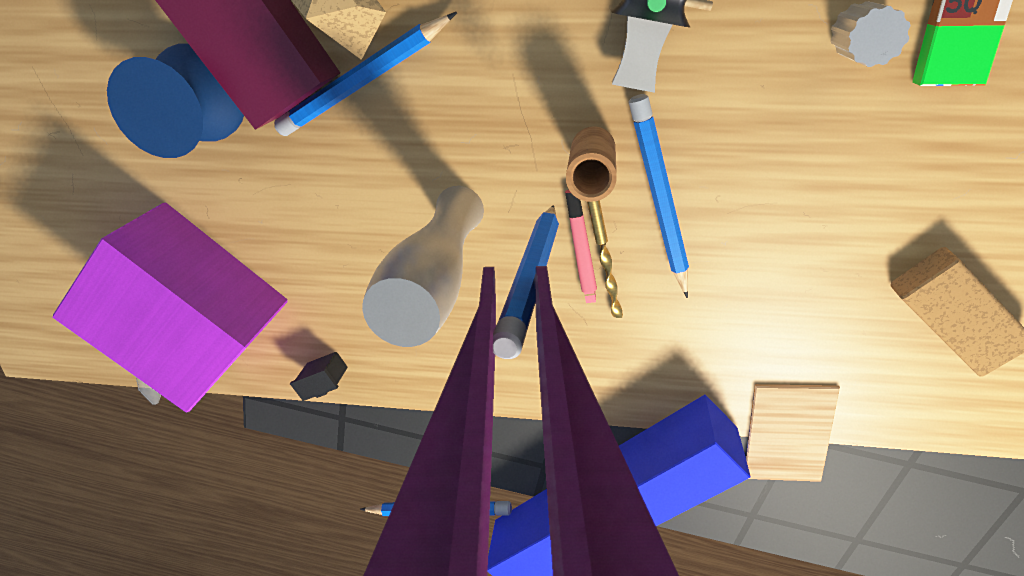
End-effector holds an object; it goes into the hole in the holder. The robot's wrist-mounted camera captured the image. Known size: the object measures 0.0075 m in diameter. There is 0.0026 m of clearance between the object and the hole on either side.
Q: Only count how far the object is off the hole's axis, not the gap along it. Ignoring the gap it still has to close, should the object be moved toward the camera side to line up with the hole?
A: Yes
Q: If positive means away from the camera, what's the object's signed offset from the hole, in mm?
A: +10.4 mm
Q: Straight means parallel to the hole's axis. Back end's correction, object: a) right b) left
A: a
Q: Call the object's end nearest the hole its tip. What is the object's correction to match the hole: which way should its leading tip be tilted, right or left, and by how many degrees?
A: Left, 3 degrees
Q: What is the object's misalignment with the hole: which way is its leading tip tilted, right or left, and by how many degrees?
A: Right, 3 degrees
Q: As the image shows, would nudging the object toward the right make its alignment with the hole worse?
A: No
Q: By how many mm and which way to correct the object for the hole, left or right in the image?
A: 11.5 mm right
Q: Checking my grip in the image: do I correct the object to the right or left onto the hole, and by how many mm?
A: Right, 11.5 mm
